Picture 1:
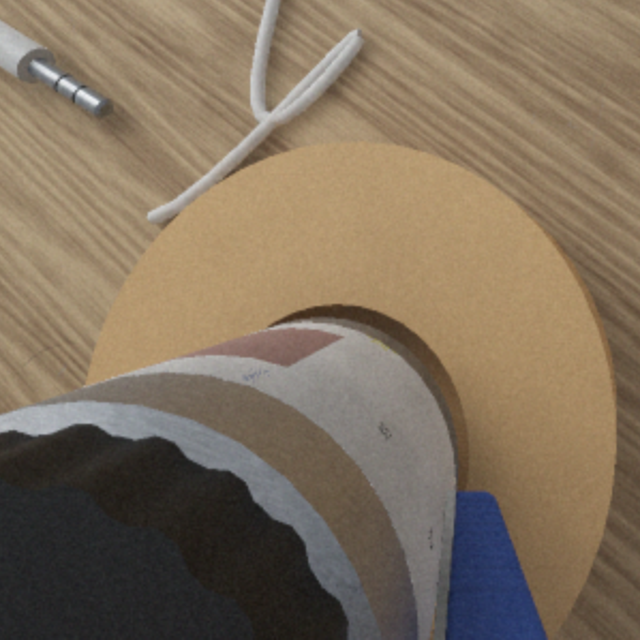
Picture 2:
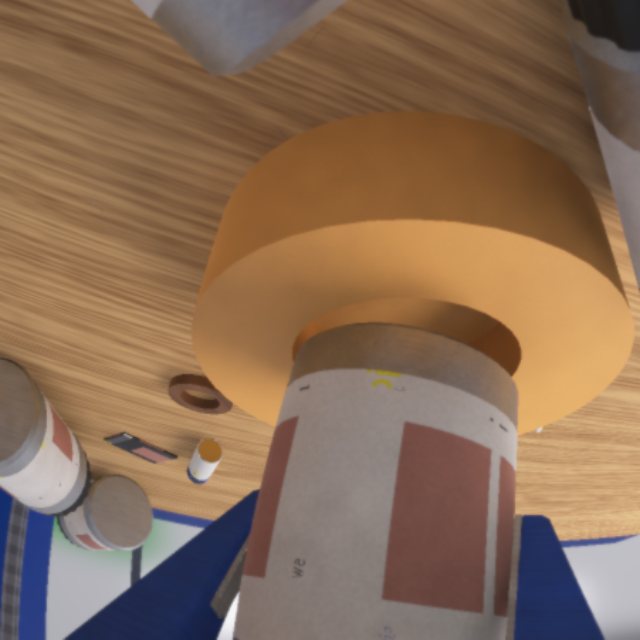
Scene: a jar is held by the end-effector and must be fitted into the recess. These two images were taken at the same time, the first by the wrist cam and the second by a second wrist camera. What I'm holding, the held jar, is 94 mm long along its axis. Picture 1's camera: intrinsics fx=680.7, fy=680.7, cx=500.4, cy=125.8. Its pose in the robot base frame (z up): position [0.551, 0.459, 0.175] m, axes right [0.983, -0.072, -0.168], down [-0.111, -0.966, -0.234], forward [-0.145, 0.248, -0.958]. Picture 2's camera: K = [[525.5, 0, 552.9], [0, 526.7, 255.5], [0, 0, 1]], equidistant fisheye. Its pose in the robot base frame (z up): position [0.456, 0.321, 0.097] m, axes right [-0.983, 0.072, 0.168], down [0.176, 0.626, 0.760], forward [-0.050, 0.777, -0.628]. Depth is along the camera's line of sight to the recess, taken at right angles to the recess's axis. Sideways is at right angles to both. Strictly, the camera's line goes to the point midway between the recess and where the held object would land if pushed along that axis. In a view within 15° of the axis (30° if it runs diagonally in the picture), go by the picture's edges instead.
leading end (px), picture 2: [406, 383]
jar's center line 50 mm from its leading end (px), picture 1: [211, 584]
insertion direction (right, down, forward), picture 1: [0.17, 0.23, 0.96]
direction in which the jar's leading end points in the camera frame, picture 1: [0.00, 0.18, 0.98]
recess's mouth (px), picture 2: [407, 365]
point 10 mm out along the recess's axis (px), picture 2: [408, 402]
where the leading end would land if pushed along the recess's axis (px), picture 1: [329, 455]
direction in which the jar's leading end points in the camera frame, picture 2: [0.00, -0.74, 0.68]
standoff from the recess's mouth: 5 mm
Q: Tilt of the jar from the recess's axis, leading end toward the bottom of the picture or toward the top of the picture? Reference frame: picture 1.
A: up
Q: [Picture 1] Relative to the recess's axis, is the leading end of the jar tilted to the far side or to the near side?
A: far side
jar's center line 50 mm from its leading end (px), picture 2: [377, 590]
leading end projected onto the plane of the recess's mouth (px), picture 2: [406, 364]
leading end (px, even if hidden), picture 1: [318, 461]
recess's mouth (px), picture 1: [329, 451]
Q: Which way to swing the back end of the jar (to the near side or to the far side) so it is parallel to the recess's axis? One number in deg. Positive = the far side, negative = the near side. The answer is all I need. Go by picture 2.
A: 1
